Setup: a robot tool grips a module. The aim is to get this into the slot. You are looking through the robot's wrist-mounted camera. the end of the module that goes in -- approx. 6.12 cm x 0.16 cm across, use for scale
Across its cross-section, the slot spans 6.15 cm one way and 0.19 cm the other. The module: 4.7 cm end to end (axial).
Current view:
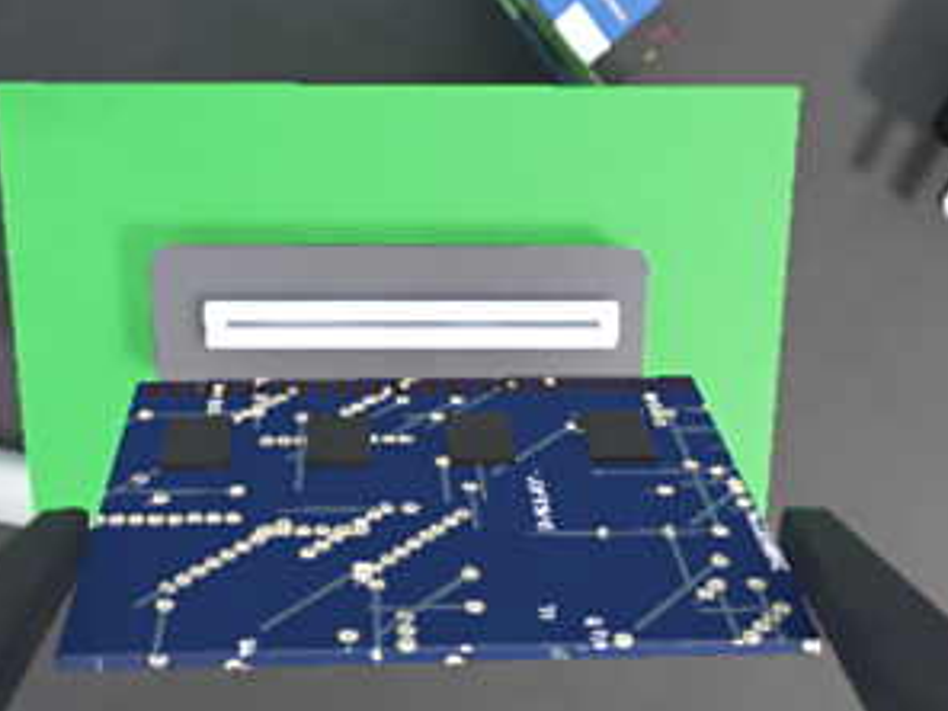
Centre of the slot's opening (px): (412, 325)
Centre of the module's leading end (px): (418, 383)
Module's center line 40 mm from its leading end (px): (440, 604)
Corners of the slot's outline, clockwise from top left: (226, 318), (597, 319), (596, 331), (227, 330)
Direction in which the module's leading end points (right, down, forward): [-0.06, -0.58, 0.81]
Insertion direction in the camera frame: [-0.03, -0.28, 0.96]

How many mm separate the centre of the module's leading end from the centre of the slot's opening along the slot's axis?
Can't tell exactly from nearly end-on: about 54 to 76 mm. A look from the side would settle it.
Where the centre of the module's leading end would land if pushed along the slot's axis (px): (412, 321)
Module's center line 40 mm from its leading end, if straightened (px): (425, 459)
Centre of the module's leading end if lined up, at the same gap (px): (418, 388)

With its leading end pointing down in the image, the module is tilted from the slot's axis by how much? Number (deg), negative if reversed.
-19

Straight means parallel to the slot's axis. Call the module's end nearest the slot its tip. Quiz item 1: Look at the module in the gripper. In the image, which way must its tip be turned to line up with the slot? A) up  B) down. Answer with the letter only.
B

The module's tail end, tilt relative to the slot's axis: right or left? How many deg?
Right, 2°
